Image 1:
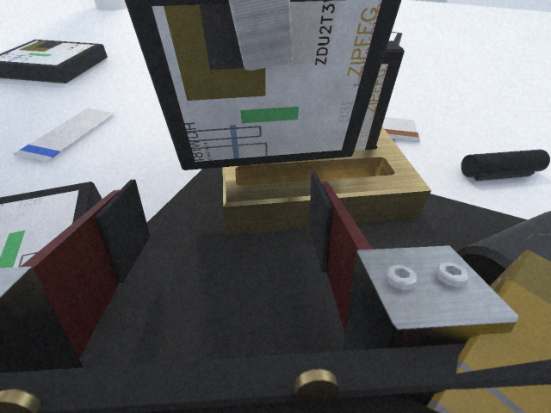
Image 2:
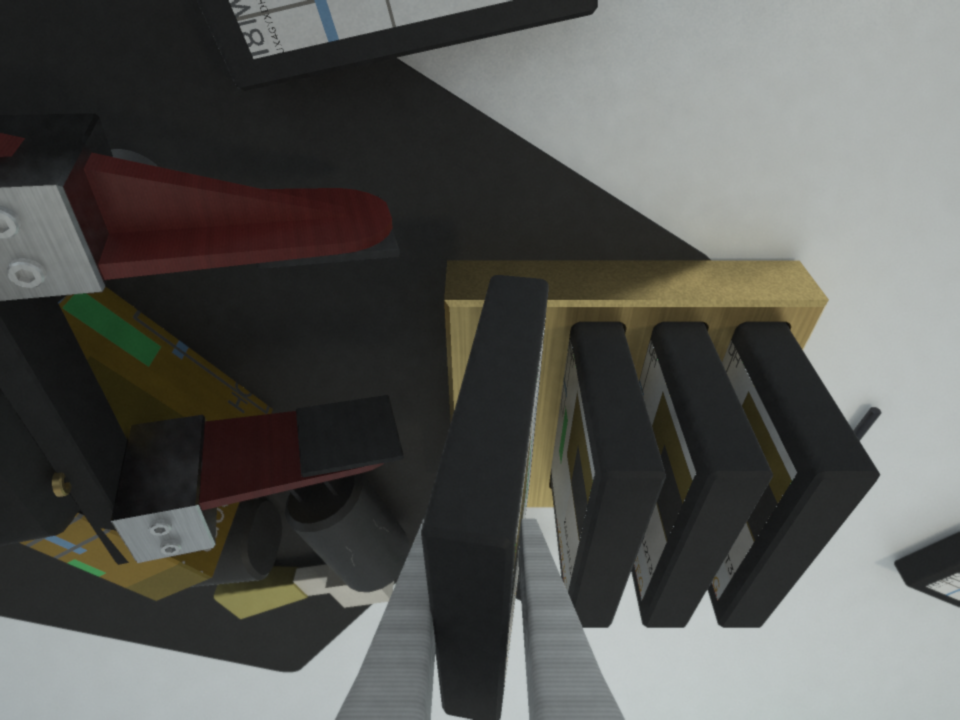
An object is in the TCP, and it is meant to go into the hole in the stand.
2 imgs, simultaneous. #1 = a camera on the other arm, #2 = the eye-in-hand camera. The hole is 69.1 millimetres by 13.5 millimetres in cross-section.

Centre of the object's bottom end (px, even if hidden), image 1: (268, 154)
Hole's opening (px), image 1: (315, 170)
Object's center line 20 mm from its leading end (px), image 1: (268, 112)
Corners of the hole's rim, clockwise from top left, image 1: (234, 166), (384, 156), (396, 174), (236, 186)
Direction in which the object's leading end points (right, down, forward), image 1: [-0.02, 0.59, 0.81]
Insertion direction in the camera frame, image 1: [-0.02, 0.71, 0.70]
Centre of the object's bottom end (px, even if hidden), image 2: (513, 393)
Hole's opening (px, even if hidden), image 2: (511, 418)
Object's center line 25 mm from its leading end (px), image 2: (498, 476)
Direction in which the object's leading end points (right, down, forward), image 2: [0.16, -0.65, 0.74]
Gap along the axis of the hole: 10.5 mm
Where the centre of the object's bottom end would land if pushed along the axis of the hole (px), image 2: (511, 363)
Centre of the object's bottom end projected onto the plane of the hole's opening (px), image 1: (268, 174)
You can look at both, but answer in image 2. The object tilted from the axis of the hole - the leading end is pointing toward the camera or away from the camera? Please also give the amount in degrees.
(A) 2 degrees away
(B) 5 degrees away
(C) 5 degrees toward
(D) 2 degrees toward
A
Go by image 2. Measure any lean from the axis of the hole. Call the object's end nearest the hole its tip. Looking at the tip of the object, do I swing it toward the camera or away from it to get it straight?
Toward
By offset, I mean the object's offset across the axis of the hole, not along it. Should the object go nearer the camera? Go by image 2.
No
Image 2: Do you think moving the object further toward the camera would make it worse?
Yes
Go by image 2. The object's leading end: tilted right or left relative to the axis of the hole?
Right
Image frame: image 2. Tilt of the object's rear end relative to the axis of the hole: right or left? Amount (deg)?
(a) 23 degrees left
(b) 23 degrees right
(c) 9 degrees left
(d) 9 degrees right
c
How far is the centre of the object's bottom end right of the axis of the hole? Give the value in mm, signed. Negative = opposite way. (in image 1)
-20.1
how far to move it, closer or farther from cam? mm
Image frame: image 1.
farther, 5.2 mm
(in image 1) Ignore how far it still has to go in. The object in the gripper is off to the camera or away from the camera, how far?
To the camera, 5.2 mm.
